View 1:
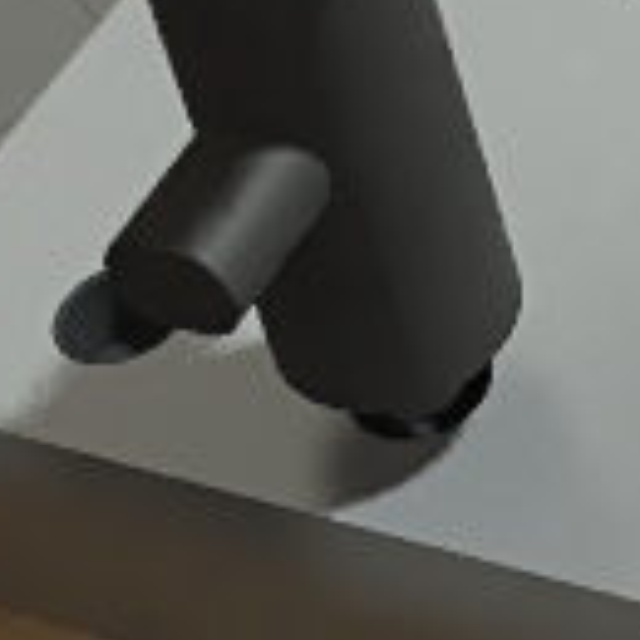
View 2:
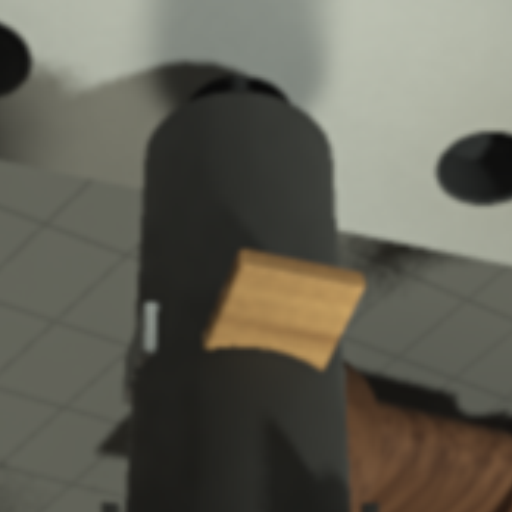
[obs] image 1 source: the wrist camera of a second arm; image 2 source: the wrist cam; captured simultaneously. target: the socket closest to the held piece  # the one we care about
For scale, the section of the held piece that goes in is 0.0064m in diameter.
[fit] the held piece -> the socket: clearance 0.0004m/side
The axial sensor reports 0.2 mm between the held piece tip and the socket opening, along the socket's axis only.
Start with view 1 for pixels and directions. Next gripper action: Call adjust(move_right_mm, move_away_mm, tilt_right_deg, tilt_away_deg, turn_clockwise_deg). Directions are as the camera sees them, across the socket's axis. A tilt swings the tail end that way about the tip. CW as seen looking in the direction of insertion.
adjust(0.0, 0.0, 0, 0, 0)
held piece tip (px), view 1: (418, 381)
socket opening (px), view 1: (419, 383)
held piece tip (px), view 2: (238, 116)
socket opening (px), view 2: (239, 115)
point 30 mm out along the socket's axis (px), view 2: (239, 438)
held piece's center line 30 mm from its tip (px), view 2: (238, 440)
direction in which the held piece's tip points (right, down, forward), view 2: [0.00, -0.68, 0.74]
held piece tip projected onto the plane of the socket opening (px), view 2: (238, 115)
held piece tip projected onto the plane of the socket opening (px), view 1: (418, 383)
